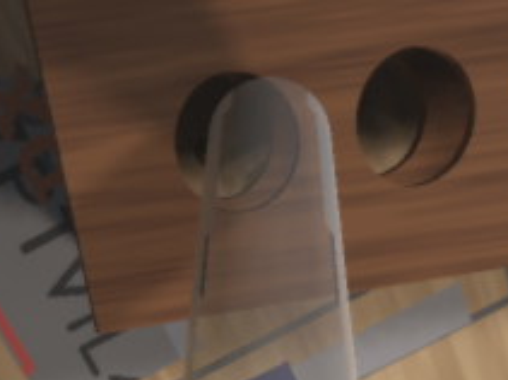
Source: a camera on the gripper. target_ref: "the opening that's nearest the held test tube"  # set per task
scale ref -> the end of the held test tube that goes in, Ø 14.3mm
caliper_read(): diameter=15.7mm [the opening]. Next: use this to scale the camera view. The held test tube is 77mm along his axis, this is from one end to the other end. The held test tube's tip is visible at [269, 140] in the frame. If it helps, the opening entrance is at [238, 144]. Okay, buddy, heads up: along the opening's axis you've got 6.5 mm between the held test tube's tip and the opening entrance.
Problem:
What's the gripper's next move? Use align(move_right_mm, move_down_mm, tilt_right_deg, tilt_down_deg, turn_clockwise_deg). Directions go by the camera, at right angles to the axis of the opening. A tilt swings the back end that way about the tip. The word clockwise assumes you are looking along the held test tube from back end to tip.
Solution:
align(-2.8, 0.6, 10, -21, 0)
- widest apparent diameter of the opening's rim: 142 px
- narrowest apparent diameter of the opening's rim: 125 px
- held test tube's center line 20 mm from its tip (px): [269, 225]
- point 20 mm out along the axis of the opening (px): [266, 150]
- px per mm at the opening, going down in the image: 9.0
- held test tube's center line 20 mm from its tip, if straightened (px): [306, 146]
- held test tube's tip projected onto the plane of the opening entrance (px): [260, 138]
